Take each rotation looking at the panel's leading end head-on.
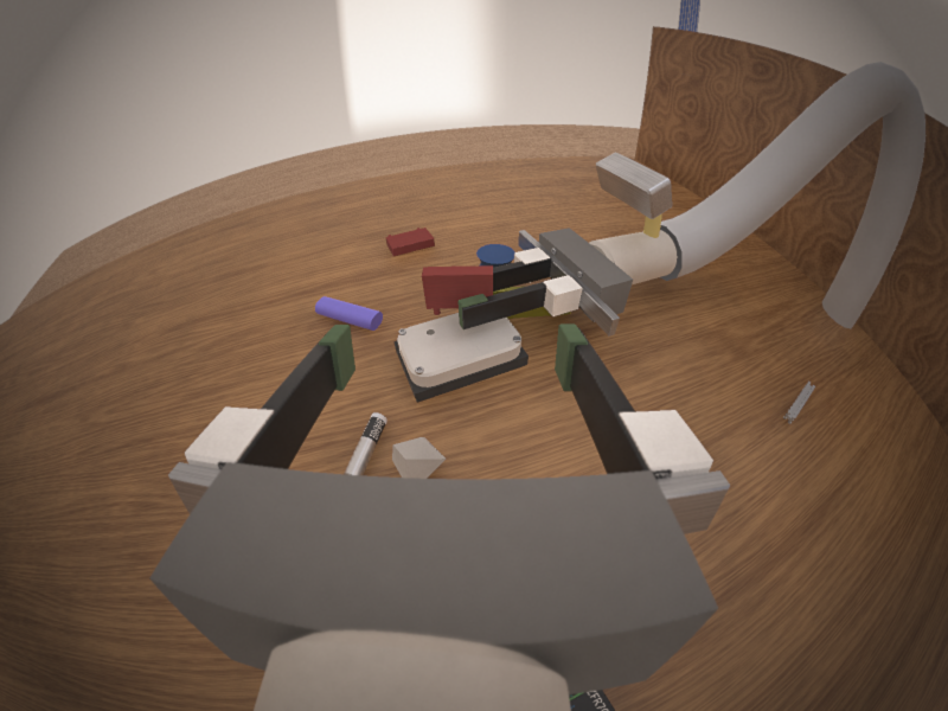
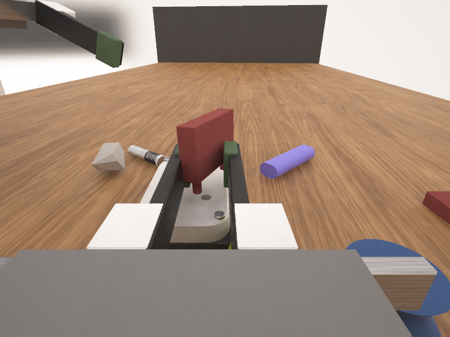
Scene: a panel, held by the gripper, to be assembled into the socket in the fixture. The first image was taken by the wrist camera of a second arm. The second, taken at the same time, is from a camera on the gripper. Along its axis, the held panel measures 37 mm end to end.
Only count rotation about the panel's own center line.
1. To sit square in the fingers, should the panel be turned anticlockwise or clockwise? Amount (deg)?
Clockwise, 25°
